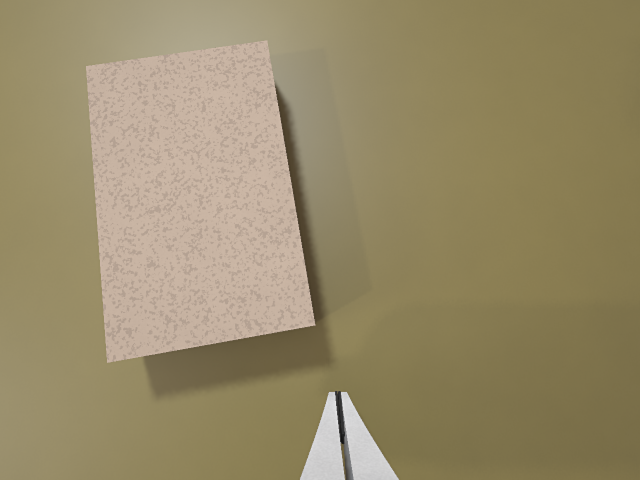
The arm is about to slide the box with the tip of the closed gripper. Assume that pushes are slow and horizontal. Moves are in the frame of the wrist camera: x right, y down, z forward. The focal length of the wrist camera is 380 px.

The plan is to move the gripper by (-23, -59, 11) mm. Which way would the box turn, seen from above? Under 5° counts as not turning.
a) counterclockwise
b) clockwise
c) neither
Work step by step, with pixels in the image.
The push goes from (337, 396) to (283, 248).
In the image, it goes mostly up.
The center of mass is at (204, 198).
The push's line passes right of the center of mass.
Pushing up, right of the center of mass, turns it counterclockwise.
Answer: a

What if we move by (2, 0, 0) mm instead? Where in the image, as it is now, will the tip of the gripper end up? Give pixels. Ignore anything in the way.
(342, 396)

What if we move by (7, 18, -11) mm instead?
(358, 458)

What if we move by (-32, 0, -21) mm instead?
(245, 421)

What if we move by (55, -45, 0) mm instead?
(475, 283)
